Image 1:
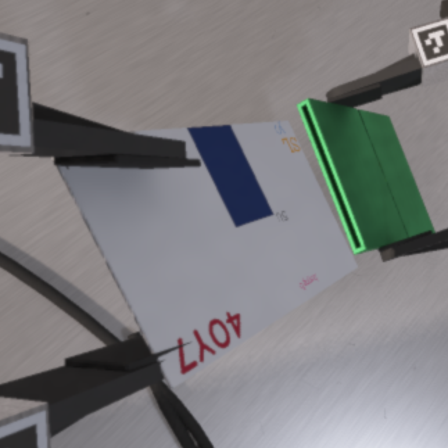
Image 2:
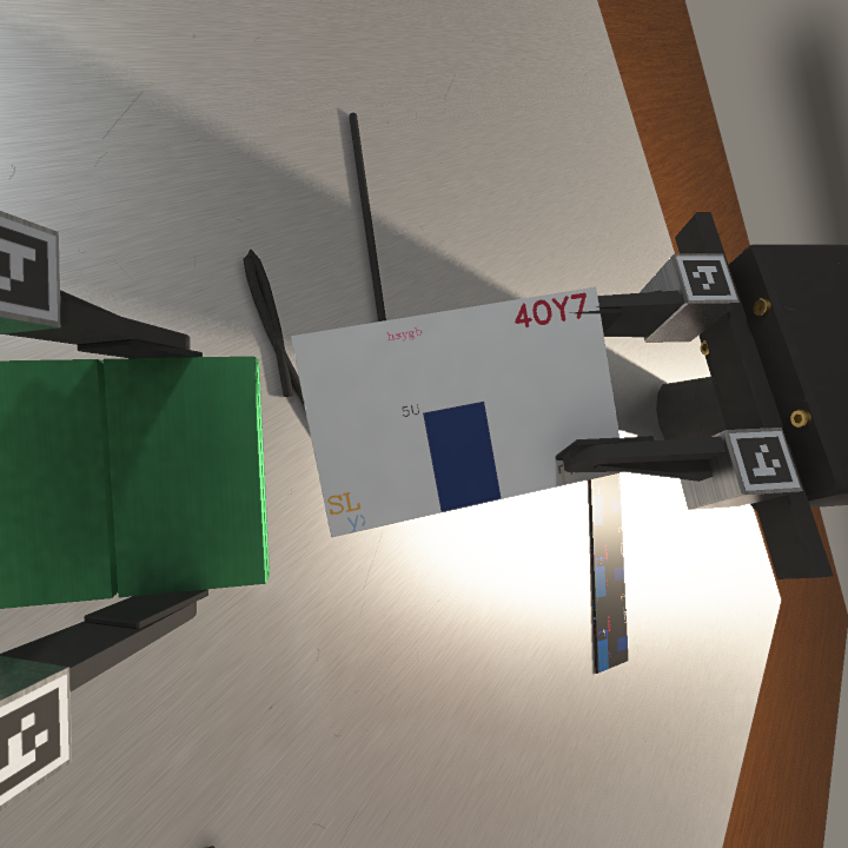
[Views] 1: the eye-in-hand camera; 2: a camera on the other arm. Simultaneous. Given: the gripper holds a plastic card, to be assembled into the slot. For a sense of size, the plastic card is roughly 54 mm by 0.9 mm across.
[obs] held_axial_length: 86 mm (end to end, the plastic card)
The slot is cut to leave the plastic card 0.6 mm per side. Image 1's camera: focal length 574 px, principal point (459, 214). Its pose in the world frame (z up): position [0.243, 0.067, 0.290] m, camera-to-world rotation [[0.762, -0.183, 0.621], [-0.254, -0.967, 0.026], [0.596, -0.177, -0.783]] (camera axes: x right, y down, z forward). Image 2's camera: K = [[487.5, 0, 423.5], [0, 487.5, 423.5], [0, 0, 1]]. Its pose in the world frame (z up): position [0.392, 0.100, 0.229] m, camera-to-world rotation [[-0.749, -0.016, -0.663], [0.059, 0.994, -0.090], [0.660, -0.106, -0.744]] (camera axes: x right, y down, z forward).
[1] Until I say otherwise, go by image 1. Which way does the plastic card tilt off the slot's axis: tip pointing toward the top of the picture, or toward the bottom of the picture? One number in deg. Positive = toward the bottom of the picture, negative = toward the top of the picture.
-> -7.5
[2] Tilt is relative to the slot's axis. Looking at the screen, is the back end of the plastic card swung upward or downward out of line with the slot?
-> downward
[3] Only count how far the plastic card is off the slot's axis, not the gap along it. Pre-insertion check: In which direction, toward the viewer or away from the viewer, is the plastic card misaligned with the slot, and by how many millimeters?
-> Toward the viewer, 4.6 mm
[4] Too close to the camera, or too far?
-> Too close.
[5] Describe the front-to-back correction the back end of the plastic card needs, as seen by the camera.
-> Leaning away from the camera
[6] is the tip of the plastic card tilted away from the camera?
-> yes
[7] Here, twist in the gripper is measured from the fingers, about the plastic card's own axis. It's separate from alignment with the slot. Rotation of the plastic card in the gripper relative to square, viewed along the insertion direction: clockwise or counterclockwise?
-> Counterclockwise
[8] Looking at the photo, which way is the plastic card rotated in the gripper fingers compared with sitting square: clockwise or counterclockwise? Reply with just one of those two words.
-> counterclockwise
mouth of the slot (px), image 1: (330, 176)
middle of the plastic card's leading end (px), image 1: (322, 195)
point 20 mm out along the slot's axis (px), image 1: (297, 175)
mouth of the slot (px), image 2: (263, 469)
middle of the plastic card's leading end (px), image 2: (311, 438)
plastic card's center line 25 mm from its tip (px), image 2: (404, 420)
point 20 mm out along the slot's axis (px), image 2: (340, 465)
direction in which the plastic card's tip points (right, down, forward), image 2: [-0.97, 0.19, -0.15]
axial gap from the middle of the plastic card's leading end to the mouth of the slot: 12.8 mm
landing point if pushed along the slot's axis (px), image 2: (260, 440)
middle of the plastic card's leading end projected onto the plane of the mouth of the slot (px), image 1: (342, 194)
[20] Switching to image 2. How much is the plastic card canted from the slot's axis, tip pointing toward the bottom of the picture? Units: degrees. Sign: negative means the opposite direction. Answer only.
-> 8.4
